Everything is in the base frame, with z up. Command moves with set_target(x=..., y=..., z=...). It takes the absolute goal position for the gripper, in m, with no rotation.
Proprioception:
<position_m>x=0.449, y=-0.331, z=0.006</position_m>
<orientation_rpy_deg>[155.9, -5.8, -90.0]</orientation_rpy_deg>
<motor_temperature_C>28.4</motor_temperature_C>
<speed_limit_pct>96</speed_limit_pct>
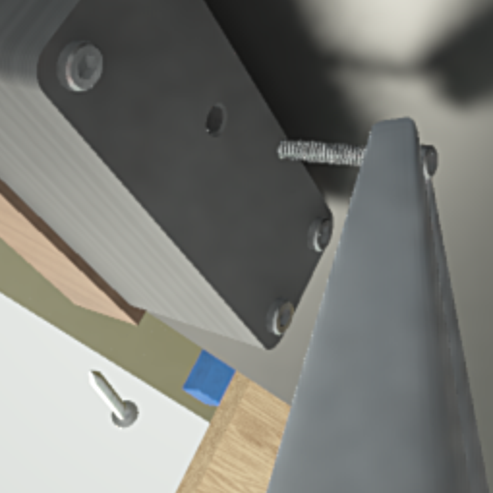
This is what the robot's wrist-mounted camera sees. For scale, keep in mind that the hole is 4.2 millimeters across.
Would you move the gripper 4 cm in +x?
set_target(x=0.489, y=-0.331, z=0.006)
